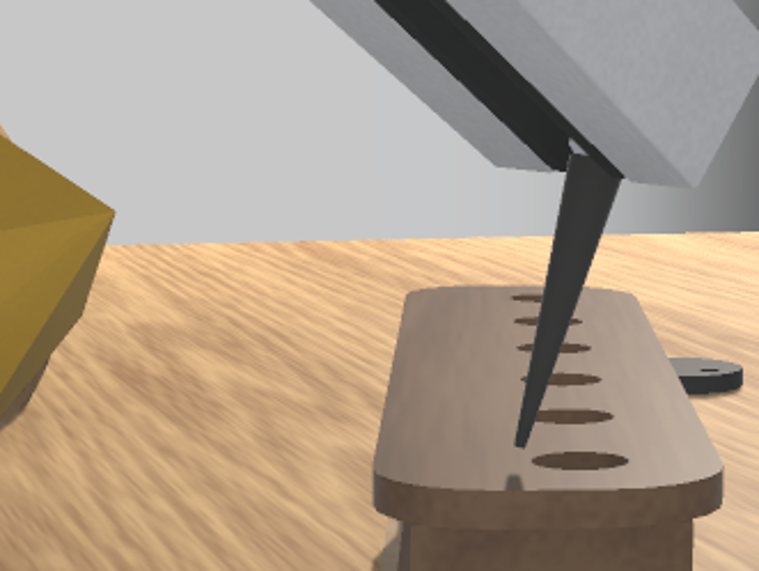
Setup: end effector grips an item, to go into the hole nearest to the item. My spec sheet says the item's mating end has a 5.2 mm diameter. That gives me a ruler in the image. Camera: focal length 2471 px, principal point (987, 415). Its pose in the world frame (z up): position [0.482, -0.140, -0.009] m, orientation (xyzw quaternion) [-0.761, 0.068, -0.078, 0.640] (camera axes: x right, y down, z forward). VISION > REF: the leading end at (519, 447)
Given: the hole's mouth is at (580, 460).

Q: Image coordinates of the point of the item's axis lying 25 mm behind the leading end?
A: (592, 180)
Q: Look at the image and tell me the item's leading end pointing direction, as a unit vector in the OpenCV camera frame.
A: [-0.25, 0.96, -0.10]
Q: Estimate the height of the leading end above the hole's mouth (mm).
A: 1.9 mm
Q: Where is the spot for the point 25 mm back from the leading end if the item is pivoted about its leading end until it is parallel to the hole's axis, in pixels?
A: (519, 167)
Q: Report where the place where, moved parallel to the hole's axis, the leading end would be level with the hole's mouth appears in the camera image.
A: (519, 468)
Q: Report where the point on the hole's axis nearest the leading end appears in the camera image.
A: (580, 440)
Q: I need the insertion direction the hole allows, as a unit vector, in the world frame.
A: [0.00, 0.00, -1.00]
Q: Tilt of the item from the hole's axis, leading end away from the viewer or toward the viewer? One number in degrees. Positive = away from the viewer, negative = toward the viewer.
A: -12.9
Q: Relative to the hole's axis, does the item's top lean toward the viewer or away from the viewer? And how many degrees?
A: away, 12.9°
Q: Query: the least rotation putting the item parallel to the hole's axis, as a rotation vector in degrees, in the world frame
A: [12, -15, 0]
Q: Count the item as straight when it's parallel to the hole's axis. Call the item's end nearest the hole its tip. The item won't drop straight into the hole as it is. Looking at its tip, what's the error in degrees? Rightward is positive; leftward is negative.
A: -14.9°
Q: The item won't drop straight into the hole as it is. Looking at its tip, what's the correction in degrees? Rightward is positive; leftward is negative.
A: +14.9°
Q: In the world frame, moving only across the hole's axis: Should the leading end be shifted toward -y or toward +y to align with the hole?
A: +y
